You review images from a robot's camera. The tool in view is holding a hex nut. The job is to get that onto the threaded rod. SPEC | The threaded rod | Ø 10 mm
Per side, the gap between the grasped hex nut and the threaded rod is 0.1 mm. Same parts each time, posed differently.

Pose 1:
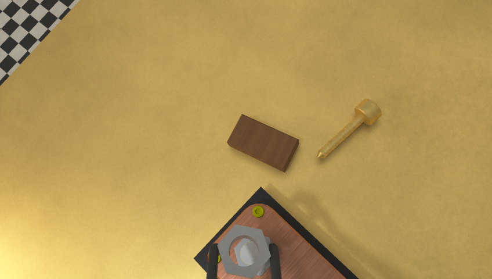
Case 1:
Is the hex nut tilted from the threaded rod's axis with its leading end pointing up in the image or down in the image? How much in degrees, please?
down, 5 degrees
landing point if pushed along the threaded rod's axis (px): (251, 253)
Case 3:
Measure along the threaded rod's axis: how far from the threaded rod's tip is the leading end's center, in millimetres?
Unclear when looking along the axis: roughly 12 to 30 mm. A look from the side would help.

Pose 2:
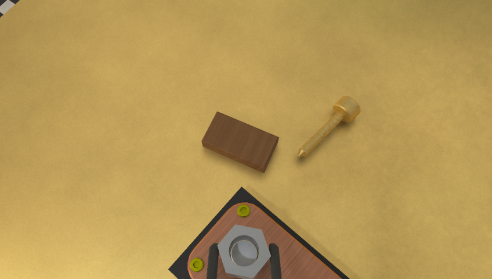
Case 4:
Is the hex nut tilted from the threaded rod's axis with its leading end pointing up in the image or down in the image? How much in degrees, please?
0 degrees
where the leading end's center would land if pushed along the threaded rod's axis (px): (244, 253)
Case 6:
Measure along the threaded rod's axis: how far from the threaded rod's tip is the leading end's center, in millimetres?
Unclear when looking along the axis: roughly 0 to 10 mm. A look from the side would help.

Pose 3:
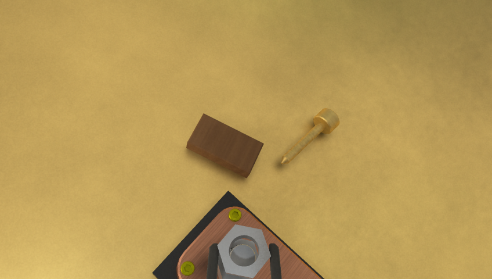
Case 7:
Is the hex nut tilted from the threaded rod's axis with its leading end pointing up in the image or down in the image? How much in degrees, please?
up, 1 degree
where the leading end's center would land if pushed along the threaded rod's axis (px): (242, 253)
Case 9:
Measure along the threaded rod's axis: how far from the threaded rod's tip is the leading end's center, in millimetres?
Unclear when looking along the axis: roughly 0 to 12 mm. A look from the side would help.

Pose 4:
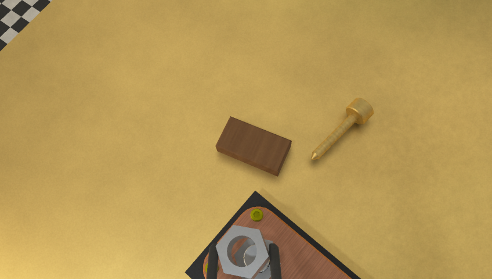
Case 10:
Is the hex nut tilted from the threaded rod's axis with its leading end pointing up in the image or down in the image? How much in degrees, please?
up, 1 degree
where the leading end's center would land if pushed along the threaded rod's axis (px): (246, 254)
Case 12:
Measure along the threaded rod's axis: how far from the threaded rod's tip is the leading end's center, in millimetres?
Unclear when looking along the axis: roughly 0 to 14 mm. A look from the side would help.

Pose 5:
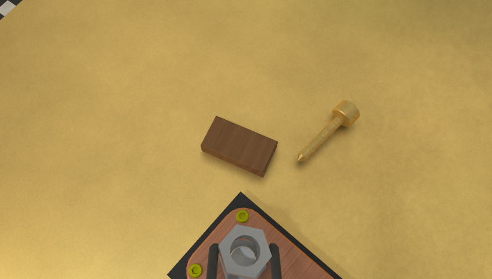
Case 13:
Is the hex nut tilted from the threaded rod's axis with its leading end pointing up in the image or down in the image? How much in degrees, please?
0 degrees
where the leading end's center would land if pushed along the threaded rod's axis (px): (242, 253)
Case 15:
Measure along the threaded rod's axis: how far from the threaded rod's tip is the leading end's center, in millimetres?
Unclear when looking along the axis: roughly 0 to 11 mm. A look from the side would help.
